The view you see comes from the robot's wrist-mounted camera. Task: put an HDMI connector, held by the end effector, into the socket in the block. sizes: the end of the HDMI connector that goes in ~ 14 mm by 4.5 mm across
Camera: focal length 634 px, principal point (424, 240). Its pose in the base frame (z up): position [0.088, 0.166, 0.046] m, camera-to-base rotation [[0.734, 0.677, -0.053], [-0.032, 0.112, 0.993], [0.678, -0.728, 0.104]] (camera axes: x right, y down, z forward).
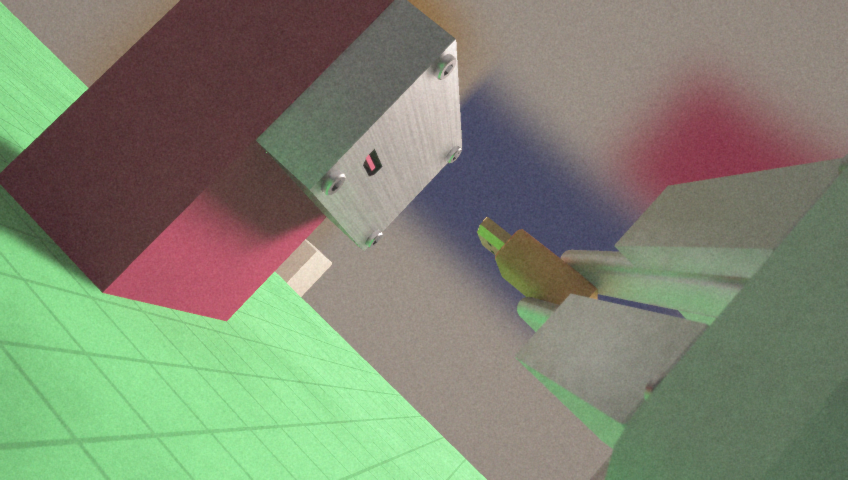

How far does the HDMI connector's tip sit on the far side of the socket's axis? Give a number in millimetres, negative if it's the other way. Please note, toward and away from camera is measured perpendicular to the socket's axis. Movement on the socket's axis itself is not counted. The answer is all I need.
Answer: 1
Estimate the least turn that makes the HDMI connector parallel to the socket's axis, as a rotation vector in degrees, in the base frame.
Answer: [0, 0, 12]
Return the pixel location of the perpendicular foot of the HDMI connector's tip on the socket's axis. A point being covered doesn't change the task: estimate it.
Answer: (469, 249)
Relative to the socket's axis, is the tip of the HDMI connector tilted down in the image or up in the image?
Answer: down
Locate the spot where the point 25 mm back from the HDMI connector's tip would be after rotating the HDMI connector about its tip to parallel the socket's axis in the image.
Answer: (557, 295)
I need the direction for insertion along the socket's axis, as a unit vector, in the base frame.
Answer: [-0.99, 0.15, 0.00]
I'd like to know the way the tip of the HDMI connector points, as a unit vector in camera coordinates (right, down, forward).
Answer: [-0.70, -0.60, 0.39]
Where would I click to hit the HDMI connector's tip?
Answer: (484, 232)
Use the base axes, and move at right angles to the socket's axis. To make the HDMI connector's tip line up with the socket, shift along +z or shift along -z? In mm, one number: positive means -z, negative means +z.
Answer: 6
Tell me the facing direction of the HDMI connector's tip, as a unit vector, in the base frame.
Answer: [-0.94, 0.35, 0.00]
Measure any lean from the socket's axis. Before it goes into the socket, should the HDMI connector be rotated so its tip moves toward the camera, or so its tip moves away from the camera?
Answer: It should be rotated so its tip moves toward the camera.
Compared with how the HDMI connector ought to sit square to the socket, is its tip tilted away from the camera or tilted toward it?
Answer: Away from the camera
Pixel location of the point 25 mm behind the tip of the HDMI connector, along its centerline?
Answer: (558, 291)
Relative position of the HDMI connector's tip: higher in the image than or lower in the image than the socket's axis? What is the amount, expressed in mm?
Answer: higher, 6 mm
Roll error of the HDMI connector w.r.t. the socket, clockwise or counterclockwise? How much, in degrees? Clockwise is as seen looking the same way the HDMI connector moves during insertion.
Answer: 0 degrees
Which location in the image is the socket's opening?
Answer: (372, 164)
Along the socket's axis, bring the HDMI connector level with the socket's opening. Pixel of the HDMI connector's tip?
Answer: (387, 148)
